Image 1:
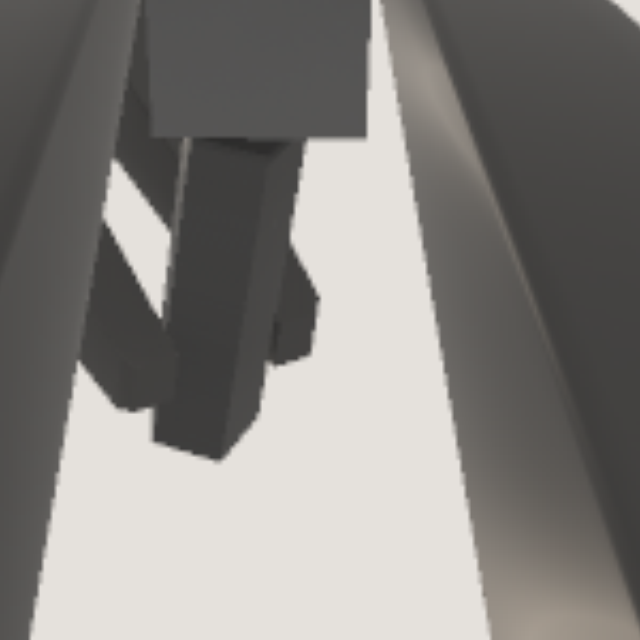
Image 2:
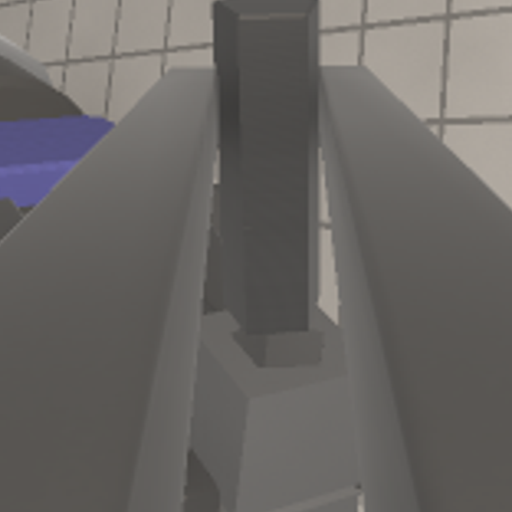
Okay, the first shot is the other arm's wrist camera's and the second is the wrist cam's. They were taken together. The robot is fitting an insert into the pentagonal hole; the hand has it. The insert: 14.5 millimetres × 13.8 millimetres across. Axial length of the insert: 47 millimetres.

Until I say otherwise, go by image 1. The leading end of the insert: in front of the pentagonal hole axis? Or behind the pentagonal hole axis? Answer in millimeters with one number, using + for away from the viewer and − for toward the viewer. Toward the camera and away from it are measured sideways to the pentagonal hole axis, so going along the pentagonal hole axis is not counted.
0.1
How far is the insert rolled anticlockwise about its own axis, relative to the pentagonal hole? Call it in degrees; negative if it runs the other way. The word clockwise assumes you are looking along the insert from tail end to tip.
-5
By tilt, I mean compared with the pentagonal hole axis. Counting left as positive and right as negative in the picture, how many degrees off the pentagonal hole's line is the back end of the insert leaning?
7°
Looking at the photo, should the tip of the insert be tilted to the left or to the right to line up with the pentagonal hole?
To the left.
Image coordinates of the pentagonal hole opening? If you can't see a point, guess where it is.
(260, 77)
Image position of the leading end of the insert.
(243, 118)
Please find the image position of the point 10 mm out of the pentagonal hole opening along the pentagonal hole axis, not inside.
(261, 148)
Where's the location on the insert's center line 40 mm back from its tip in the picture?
(205, 376)
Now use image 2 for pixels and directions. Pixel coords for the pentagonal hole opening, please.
(280, 342)
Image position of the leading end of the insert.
(273, 311)
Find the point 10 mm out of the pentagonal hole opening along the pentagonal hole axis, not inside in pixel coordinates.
(288, 283)
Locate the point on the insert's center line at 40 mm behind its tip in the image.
(268, 55)
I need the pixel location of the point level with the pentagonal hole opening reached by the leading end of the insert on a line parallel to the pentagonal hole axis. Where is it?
(269, 344)
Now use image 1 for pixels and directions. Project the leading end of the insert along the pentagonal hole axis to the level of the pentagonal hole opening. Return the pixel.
(243, 77)
